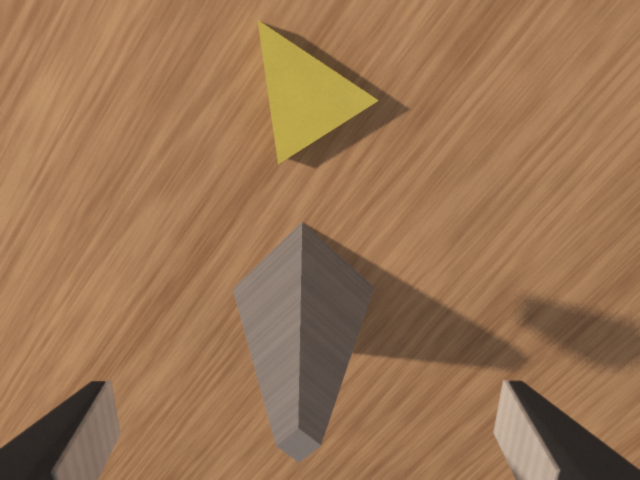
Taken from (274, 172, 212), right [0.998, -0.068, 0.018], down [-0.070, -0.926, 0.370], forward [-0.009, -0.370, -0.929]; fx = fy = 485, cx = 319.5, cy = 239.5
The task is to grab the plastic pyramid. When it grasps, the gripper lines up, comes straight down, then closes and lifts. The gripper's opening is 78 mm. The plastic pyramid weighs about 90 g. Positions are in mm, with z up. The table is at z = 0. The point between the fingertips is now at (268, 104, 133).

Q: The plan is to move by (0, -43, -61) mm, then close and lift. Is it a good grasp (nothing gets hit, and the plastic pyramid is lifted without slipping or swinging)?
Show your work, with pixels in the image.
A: Open fingertips: (206, 385) and (426, 385)
Their height above the table: 72 mm
Way in: clear.
The fingers overlap it by 29 mm from their tips.
Width at the pads: 29 mm
Once gripped, the pads press on it about 15° from head-on.
Weight: about 90 g
Center of mass: (302, 321), 1 mm horizontally from the middle of where it's gripped
The pads can hold that.
Answer: Yes
